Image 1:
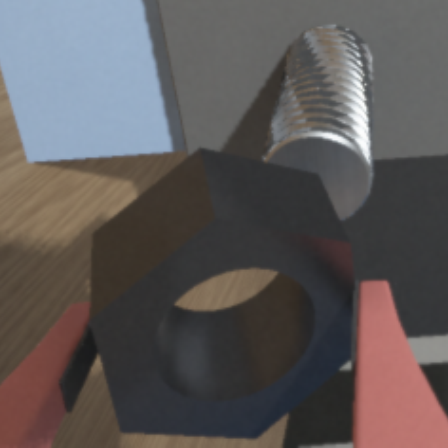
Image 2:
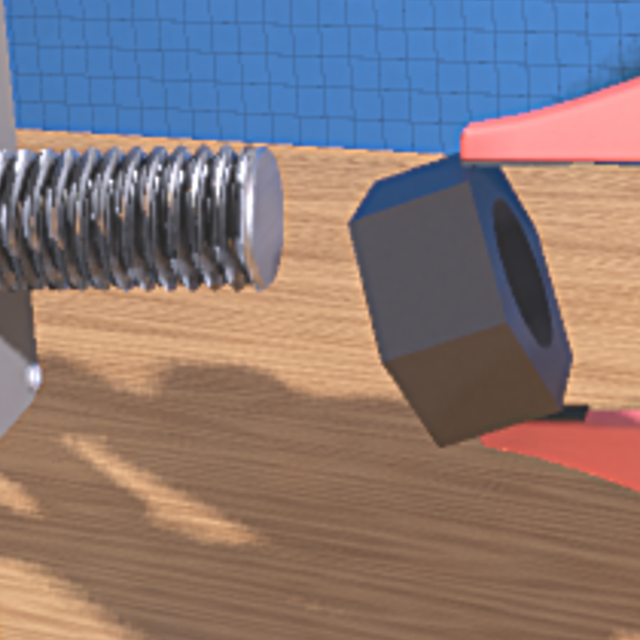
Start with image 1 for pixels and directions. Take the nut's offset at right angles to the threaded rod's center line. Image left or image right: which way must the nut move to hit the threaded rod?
Image right

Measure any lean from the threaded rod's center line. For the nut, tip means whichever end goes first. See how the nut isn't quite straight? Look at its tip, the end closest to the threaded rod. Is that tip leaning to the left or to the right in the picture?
Left

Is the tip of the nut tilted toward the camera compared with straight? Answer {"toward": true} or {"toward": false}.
{"toward": false}

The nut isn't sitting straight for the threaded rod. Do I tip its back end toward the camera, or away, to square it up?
Away
